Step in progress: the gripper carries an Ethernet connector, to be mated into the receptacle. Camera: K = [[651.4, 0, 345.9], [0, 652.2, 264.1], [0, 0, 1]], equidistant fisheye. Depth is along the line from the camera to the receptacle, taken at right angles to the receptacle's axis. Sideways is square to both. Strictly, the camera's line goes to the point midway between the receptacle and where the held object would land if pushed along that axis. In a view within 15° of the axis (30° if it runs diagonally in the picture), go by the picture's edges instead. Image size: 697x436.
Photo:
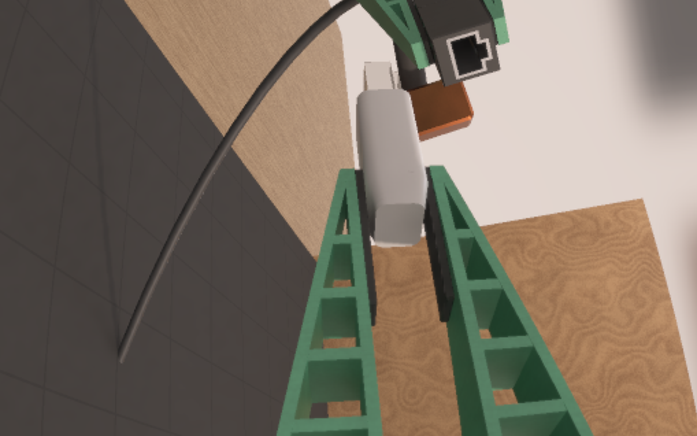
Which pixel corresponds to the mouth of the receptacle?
(467, 55)

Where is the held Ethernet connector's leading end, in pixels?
(376, 79)

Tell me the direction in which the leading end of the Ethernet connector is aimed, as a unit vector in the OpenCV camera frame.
[-0.06, -0.80, 0.59]

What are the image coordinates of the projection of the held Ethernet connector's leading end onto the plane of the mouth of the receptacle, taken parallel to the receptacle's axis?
(374, 72)

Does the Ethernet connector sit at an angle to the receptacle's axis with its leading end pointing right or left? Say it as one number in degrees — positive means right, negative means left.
+4

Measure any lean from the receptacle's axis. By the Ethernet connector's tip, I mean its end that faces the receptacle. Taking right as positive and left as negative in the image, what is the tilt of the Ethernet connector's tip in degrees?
4°

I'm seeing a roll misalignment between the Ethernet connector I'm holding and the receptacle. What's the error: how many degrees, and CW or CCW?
18° CW

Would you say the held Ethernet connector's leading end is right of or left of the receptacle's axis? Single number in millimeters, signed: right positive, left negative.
-24.4

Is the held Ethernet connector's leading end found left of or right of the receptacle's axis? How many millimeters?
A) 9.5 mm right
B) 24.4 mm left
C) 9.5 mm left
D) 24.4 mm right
B
